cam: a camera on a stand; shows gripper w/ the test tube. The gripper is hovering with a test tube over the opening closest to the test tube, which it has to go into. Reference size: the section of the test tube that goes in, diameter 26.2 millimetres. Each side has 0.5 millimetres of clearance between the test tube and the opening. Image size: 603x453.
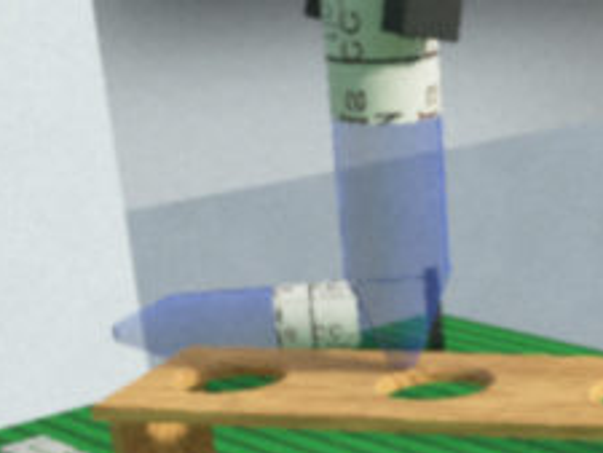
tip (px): (403, 365)
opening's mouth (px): (435, 382)
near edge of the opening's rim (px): (437, 398)
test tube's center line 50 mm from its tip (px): (389, 165)
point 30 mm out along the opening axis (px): (425, 261)
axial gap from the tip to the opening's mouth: 1.2 mm
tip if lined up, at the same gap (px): (434, 378)
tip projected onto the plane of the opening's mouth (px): (404, 369)
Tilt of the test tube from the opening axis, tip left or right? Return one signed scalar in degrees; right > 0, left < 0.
-1
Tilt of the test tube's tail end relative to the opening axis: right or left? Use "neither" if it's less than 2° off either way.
neither
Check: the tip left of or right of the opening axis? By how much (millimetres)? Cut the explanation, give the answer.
left, 7.5 mm
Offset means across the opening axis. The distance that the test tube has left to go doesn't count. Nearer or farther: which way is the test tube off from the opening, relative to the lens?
Farther
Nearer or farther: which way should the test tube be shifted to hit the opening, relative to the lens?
Nearer
